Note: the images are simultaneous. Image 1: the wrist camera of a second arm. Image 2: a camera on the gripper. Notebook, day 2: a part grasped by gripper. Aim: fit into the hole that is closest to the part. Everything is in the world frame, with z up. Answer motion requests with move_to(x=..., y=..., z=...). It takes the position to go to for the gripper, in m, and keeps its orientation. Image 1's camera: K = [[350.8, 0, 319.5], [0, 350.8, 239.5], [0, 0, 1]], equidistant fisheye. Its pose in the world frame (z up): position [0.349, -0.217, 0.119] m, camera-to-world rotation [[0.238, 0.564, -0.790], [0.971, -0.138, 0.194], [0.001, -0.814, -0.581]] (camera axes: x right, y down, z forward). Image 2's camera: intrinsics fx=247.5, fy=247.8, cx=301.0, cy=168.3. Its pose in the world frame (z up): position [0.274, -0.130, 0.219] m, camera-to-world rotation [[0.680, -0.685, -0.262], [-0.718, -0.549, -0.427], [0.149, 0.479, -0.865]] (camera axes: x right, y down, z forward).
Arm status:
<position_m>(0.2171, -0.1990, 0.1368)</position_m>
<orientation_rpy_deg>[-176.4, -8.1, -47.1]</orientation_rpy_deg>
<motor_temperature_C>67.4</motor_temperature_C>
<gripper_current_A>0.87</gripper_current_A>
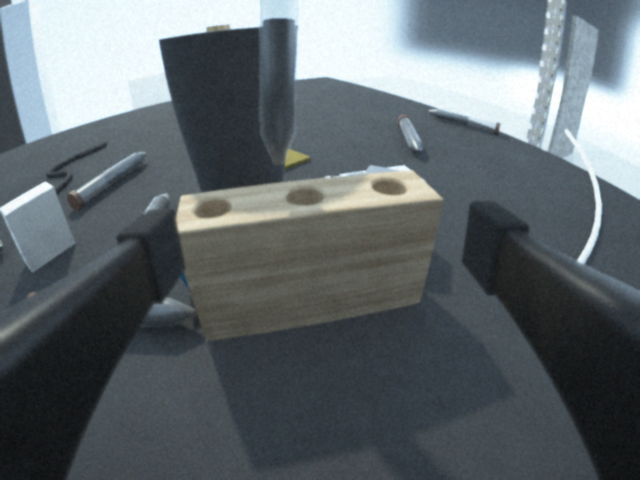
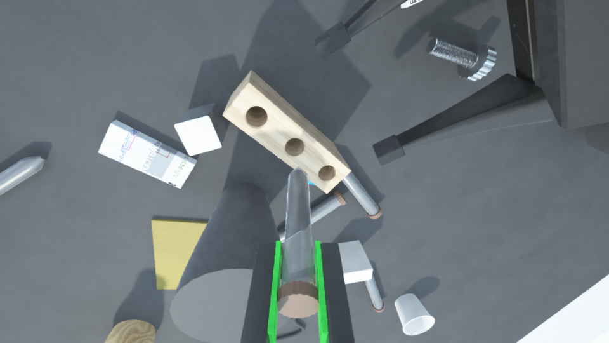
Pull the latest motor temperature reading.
67.4 C

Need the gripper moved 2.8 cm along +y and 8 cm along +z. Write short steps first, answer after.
Now at (0.2171, -0.1990, 0.1368)
Move by (0.0000, 0.0280, 0.0800)
x: 0.2171 + 0.0000 = 0.2171
y: -0.1990 + 0.0280 = -0.1710
z: 0.1368 + 0.0800 = 0.2168
Answer: move_to(x=0.2171, y=-0.1710, z=0.2168)
